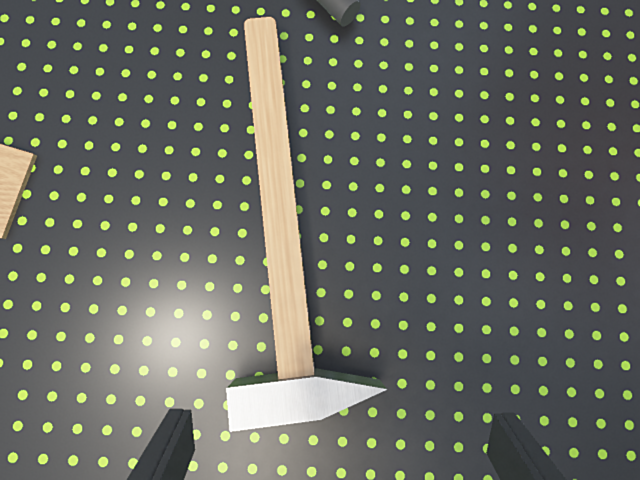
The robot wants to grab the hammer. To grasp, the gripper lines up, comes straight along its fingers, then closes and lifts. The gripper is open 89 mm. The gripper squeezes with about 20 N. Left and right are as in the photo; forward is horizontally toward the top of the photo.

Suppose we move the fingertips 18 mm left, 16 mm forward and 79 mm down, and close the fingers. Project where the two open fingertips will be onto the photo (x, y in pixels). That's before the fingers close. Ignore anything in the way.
(209, 338) and (380, 340)

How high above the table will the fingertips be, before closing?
12 mm

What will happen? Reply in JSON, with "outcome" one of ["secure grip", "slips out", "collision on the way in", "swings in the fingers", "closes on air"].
{"outcome": "secure grip"}

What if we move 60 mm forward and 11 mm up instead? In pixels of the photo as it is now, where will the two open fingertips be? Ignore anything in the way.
(191, 224) and (494, 231)

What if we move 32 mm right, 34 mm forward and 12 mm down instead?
(303, 310) and (558, 314)

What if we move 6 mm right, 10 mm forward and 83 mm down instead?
(257, 348) and (424, 351)

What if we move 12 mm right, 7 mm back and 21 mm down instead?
(246, 426) and (495, 429)
